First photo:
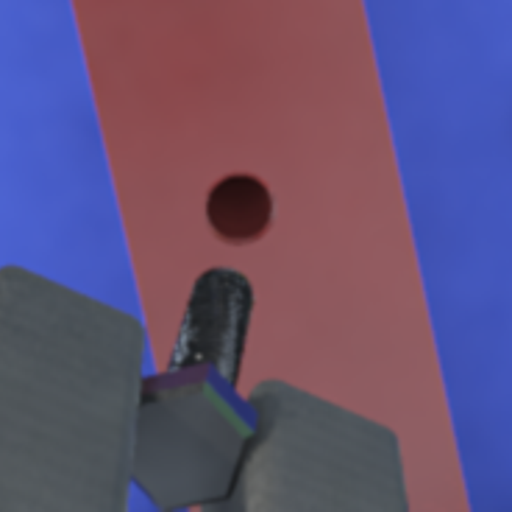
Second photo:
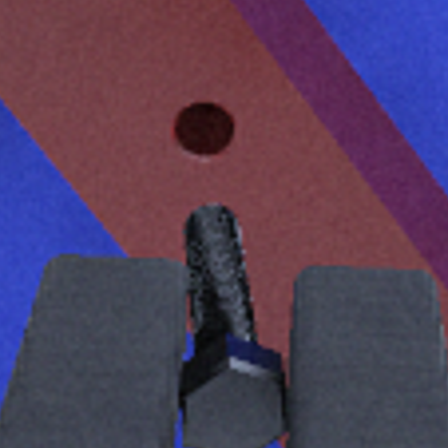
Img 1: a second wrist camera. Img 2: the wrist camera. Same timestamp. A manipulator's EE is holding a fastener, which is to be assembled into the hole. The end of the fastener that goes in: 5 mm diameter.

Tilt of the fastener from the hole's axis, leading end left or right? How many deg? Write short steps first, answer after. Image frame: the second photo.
Leading end at [211, 228]
30 mm back along its center line: [234, 414]
If it were straight, that would be at [190, 425]
The difference has a component of 42.7 px right
At about 13.89 px/mm, that's 42.7 / 13.89 = 3.1 mm
Its back end leans asin(3.1 / 30) = 6° that way, so its leading end points left
=> Left, 6 degrees
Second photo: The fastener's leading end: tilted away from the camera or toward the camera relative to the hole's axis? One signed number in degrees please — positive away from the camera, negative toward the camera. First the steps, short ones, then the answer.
Leading end at [211, 228]
30 mm back along its center line: [234, 414]
If it were straight, that would be at [190, 425]
The difference has a component of 12.9 px toward the camera
At about 12.15 px/mm, that's 12.9 / 12.15 = 1.1 mm
Its back end leans asin(1.1 / 30) = 2° that way, so its leading end points away from the camera
=> 2
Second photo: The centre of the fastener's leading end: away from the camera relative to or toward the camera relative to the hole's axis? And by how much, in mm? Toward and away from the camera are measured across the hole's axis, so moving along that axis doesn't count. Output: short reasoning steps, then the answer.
The second photo: leading end at [211, 228], hole at [204, 131]
The first photo: leading end at [222, 296], hole at [239, 208]
Let g be the gap along the axis, d the offset away from the second photo's camera, and s the offset to the right in the second photo
s ≈ 1.6 mm
In the second photo it looks 8.2 mm out along the axis: 0.42 g + 0.91 d - 0.01 s = 8.2
In the first photo it looks 6.4 mm out along the axis: 0.29 g - 0.78 d - 0.55 s = 6.4
Solving: g = 22.0 mm, d = -1.1 mm
=> Toward, 1.1 mm
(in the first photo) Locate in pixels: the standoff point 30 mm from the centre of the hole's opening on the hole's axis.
[252, 331]
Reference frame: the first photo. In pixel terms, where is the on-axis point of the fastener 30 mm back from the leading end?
[183, 449]
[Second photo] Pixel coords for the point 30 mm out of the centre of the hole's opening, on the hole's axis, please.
[185, 284]
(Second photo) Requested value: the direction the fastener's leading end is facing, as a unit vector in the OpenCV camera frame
[-0.19, -0.25, 0.95]
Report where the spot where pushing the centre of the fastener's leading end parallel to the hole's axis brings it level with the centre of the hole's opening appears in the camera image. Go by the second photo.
[222, 122]
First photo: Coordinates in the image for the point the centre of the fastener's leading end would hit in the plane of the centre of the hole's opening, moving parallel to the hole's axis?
[216, 211]
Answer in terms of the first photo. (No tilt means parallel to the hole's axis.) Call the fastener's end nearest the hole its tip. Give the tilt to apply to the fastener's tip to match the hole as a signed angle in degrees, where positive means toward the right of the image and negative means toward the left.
-6°
